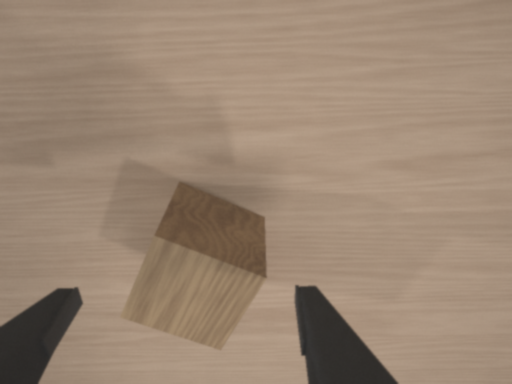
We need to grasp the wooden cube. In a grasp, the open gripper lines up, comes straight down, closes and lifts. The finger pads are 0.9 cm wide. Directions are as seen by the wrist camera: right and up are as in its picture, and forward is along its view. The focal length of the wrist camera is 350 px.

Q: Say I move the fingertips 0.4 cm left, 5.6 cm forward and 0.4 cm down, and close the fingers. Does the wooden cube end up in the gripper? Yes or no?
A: Yes
